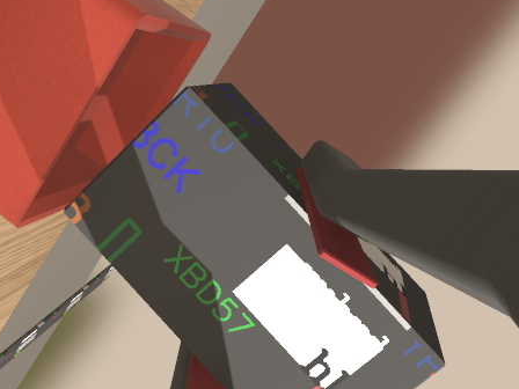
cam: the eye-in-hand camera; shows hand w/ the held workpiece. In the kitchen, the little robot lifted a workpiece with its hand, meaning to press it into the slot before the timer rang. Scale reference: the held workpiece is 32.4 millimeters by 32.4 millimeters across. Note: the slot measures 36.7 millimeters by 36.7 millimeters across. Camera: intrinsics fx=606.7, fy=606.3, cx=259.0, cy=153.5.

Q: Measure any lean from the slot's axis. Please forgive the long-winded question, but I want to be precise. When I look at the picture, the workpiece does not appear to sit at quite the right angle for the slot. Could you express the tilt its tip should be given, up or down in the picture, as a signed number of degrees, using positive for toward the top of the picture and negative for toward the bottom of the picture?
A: -11.5°
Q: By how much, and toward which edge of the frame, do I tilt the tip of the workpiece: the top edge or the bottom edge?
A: 11.5° toward the bottom edge
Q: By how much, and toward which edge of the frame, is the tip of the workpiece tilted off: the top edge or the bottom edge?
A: 11.5° toward the top edge
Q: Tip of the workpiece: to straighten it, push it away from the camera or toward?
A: Away
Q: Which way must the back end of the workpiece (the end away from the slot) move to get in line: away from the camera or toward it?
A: Toward it
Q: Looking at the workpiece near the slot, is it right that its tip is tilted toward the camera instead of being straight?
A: Yes
